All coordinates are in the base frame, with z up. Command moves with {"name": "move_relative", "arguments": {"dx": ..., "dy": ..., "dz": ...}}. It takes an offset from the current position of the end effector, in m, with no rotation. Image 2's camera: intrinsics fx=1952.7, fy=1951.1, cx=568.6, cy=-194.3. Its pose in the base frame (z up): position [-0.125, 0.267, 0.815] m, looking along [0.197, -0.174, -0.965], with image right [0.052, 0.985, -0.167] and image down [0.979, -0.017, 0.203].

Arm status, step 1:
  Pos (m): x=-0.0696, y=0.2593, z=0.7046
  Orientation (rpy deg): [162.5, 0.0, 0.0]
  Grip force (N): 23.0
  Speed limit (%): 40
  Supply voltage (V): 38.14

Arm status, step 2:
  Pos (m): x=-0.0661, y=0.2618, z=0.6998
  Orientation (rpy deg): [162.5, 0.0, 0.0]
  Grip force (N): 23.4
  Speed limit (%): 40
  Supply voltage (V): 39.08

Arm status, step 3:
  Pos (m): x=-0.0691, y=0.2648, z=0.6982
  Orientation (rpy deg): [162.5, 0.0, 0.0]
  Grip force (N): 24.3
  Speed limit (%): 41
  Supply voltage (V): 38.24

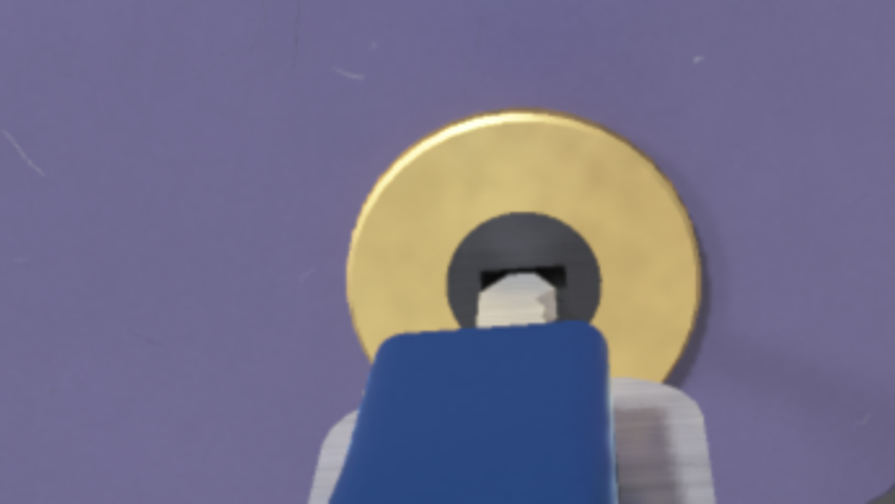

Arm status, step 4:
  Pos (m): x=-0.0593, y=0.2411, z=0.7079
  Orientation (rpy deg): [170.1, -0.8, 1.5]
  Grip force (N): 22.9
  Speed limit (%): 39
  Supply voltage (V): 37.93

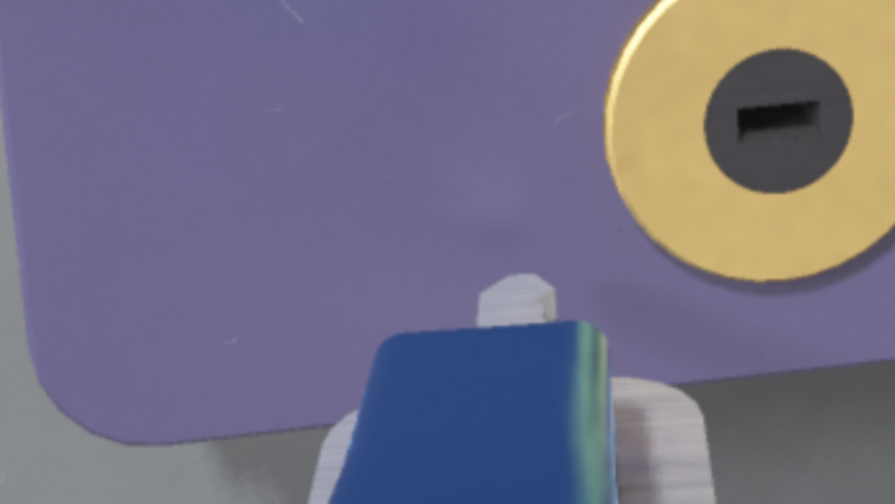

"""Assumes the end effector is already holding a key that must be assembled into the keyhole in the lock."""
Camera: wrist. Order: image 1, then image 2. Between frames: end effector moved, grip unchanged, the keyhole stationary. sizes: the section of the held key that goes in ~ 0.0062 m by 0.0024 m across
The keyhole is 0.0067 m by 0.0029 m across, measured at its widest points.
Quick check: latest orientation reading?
[170.1, -0.8, 1.5]
